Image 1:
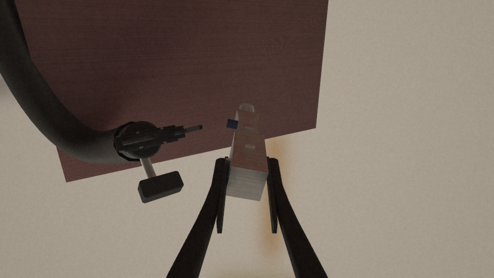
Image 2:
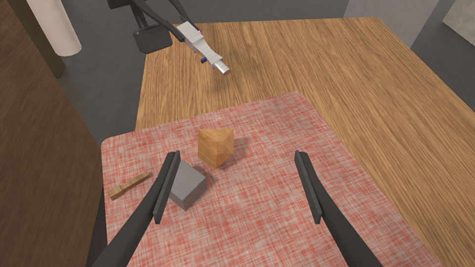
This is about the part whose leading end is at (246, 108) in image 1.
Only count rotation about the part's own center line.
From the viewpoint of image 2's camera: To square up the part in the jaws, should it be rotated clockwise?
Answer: yes
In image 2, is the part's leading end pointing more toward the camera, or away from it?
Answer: toward
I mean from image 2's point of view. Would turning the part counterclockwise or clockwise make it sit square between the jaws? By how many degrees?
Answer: 12° clockwise
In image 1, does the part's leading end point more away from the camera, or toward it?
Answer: away
